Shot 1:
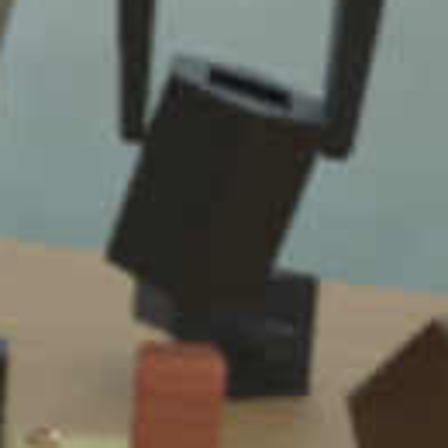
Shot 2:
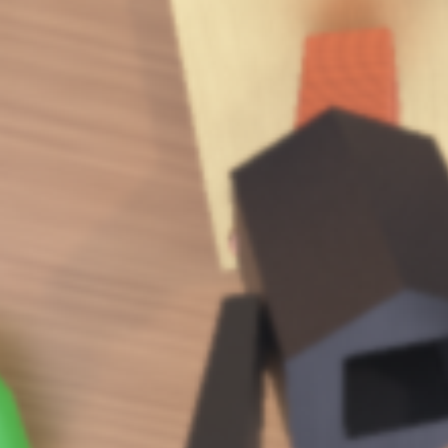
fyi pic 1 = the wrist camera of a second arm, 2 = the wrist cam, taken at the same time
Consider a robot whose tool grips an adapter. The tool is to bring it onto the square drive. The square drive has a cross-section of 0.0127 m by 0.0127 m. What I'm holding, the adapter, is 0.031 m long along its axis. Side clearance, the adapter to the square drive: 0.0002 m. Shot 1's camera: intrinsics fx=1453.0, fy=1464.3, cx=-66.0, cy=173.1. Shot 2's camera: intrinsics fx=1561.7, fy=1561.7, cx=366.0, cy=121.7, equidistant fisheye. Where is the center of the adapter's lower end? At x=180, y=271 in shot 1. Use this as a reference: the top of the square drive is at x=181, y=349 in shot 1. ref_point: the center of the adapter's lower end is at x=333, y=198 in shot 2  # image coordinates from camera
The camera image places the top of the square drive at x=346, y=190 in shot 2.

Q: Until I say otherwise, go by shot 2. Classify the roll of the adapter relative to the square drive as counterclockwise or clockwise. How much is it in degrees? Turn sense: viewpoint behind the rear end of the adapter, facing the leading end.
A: 5° clockwise
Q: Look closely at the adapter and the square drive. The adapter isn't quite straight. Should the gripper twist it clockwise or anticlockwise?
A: anticlockwise
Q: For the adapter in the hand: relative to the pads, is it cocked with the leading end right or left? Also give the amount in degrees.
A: 14° left
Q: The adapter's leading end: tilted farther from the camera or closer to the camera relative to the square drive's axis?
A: closer
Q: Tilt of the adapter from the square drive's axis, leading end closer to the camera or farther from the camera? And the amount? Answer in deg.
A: 10° closer
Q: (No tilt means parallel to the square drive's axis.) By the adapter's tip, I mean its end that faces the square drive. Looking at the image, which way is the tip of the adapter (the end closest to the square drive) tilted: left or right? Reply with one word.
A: left
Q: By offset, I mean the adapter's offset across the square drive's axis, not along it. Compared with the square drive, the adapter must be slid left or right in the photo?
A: Right
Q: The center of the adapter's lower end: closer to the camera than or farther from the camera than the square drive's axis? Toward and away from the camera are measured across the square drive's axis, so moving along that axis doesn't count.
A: closer
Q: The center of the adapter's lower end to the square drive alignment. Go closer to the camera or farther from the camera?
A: farther
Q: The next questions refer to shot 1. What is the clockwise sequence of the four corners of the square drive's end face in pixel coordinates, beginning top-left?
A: x=144, y=339, x=212, y=344, x=220, y=360, x=149, y=355
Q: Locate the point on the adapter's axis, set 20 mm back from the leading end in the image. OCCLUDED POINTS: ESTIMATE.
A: x=224, y=154
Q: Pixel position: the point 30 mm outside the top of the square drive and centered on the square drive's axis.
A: x=196, y=155
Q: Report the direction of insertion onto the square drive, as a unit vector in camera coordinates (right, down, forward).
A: [-0.06, 0.99, 0.11]
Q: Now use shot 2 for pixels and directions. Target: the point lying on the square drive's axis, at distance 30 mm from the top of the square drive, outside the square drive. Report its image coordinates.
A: x=339, y=327
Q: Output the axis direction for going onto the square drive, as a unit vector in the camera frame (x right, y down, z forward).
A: [0.01, -0.46, 0.89]
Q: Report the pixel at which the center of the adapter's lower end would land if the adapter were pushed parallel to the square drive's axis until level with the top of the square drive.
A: x=336, y=153
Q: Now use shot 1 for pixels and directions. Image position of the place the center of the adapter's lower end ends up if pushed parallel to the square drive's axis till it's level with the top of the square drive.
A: x=174, y=341
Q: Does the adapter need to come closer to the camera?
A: Yes.
